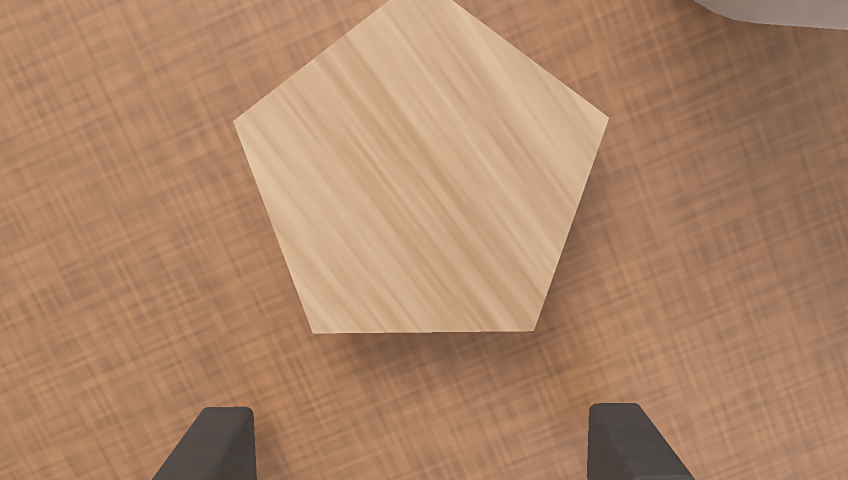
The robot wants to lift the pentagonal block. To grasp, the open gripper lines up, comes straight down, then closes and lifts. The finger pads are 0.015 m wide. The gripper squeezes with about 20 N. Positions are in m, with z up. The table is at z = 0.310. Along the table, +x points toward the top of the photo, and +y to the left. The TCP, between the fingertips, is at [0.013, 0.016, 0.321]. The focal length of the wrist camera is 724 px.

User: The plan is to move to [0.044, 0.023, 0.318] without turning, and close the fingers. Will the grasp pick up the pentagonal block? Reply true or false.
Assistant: true

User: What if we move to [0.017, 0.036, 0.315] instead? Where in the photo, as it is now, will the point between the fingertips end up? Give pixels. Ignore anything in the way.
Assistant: [329, 414]
